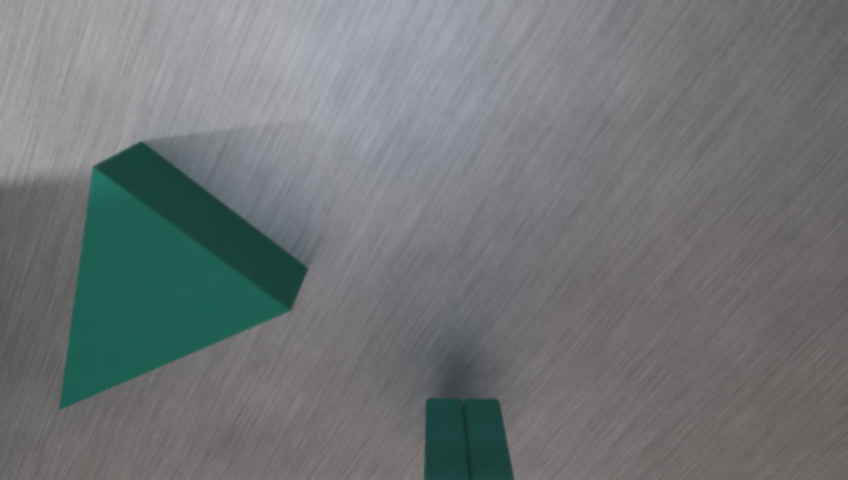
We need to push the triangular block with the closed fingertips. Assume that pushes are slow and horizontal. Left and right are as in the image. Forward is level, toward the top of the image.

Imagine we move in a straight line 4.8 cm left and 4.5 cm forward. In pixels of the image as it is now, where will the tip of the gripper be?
(213, 255)

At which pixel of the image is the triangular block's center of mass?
(166, 281)

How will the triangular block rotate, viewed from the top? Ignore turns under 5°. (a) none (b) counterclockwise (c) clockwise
b
